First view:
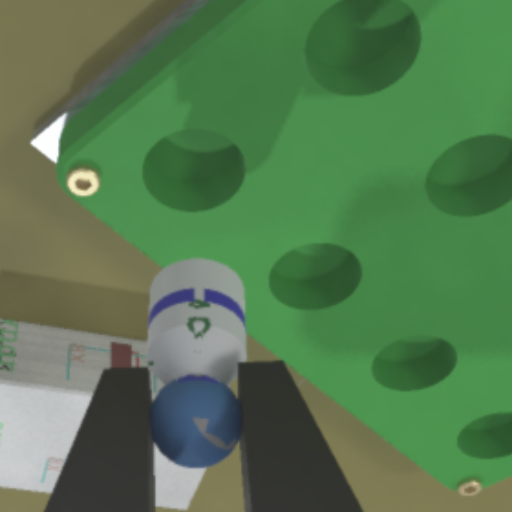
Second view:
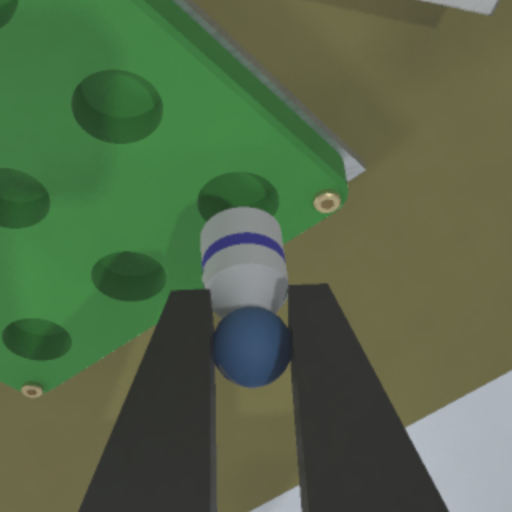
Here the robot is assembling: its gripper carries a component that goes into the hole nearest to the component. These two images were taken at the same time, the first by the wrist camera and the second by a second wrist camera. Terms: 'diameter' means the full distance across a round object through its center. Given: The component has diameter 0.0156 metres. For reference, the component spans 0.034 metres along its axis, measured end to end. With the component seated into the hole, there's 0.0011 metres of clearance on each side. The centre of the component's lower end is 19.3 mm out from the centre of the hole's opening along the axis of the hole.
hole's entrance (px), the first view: (193, 171)
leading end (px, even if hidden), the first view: (197, 291)
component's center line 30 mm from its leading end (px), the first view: (195, 435)
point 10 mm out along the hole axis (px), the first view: (195, 209)
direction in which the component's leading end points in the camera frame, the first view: [0.03, -0.75, 0.66]
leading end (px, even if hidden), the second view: (240, 235)
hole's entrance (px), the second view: (238, 202)
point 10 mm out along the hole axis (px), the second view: (239, 235)
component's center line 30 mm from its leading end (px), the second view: (253, 359)
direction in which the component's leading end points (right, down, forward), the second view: [-0.05, -0.74, 0.67]
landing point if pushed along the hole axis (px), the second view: (238, 168)
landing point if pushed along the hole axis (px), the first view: (193, 215)
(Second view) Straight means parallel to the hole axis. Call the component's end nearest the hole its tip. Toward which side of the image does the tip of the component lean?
Left
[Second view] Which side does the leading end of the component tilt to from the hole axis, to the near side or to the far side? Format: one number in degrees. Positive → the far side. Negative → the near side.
0
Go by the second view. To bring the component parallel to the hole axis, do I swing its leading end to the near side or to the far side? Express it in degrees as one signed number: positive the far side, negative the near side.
0
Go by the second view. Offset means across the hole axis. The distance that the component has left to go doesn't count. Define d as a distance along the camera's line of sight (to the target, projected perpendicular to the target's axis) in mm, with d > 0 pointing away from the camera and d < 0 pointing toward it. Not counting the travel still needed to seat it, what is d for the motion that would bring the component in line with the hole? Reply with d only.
9.7
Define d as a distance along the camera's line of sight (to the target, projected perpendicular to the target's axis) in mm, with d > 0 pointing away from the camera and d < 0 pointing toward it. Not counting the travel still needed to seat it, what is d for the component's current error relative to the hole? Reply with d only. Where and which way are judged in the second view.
-9.7
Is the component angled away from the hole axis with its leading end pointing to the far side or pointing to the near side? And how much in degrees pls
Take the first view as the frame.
0 degrees
